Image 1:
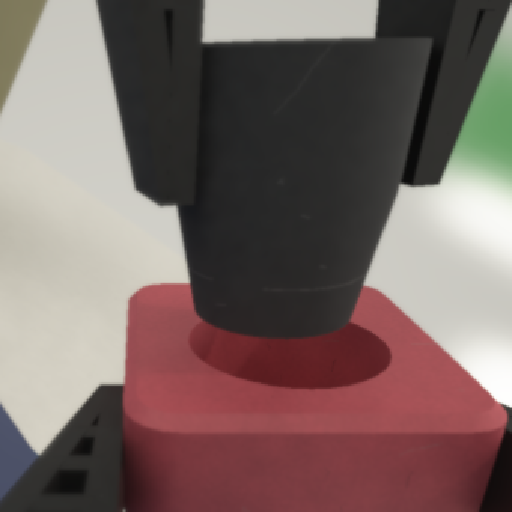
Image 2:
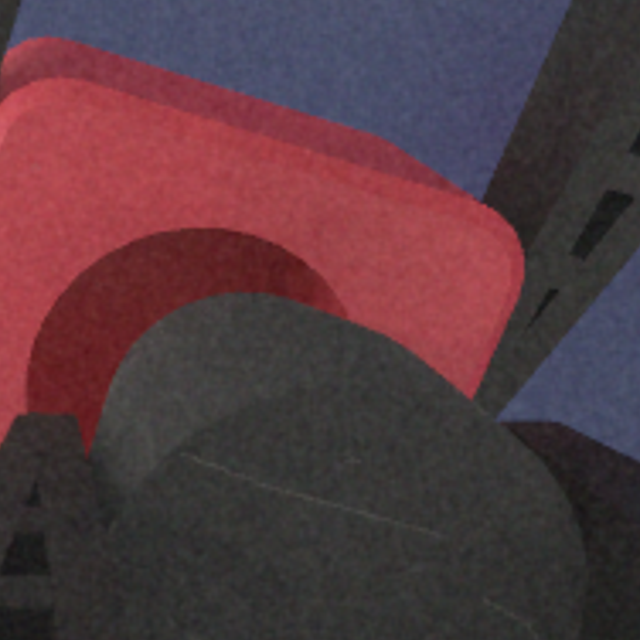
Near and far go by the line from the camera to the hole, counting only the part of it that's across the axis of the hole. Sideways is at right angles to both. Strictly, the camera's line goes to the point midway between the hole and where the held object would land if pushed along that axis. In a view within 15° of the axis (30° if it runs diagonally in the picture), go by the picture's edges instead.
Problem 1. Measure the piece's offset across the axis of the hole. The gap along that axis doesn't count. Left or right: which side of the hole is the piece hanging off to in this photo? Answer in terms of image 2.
right
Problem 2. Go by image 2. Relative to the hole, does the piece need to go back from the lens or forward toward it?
Forward toward the lens, 1.7 mm.
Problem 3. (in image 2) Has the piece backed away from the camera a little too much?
Yes
